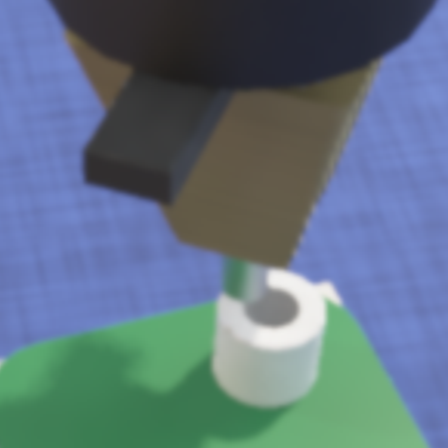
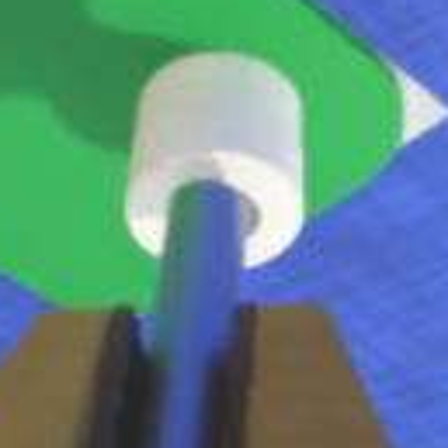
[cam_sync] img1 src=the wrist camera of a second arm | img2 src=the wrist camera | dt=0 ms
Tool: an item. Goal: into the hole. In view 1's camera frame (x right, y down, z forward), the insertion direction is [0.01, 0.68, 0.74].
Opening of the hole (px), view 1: [271, 307]
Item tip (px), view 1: [244, 284]
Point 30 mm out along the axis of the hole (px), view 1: [287, 171]
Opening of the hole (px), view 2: [213, 216]
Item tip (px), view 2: [207, 208]
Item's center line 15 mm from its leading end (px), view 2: [195, 334]
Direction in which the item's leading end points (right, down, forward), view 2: [-0.01, -0.61, 0.79]
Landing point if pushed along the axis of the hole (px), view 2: [209, 182]
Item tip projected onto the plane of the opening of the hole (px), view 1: [243, 298]
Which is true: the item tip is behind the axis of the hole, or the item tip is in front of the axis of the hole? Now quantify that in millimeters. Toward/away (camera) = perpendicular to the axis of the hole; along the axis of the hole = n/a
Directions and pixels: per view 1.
1 mm behind
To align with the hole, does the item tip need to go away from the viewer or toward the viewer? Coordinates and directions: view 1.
Toward
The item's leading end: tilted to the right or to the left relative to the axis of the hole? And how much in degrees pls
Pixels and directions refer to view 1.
2° right
